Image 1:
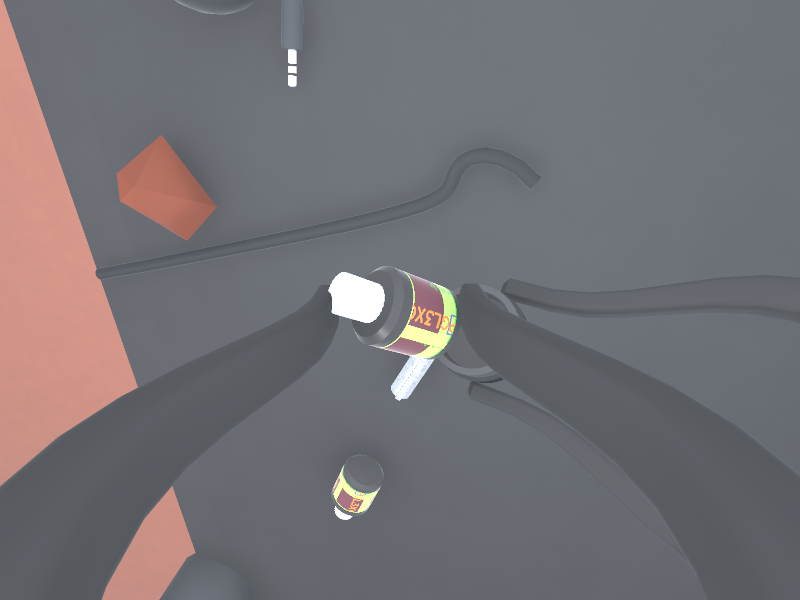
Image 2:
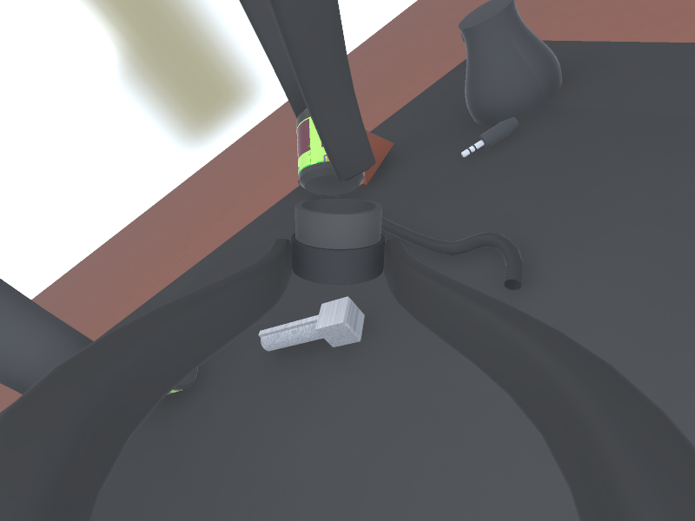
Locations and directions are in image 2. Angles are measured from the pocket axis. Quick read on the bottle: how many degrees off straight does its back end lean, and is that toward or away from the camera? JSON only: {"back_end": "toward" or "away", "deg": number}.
{"back_end": "away", "deg": 29}
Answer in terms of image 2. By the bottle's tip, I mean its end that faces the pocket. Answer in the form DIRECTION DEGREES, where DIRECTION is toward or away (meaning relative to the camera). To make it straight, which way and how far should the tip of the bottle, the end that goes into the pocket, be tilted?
away 29
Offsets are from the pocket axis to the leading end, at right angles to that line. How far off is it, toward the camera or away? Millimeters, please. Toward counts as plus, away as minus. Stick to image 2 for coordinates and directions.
-10.6 mm
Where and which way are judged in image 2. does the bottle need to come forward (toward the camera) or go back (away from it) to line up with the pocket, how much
forward, 10.6 mm
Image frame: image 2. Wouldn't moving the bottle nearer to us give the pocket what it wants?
Yes
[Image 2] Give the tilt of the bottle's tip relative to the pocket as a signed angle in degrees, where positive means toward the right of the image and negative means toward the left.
+4°
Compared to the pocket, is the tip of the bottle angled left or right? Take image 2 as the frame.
Right.
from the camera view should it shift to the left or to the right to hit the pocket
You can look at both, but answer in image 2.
to the right
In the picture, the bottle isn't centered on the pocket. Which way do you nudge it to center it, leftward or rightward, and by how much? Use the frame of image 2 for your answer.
Rightward, 2.5 mm
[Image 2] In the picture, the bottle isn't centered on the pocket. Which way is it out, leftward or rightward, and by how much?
Leftward, 2.5 mm
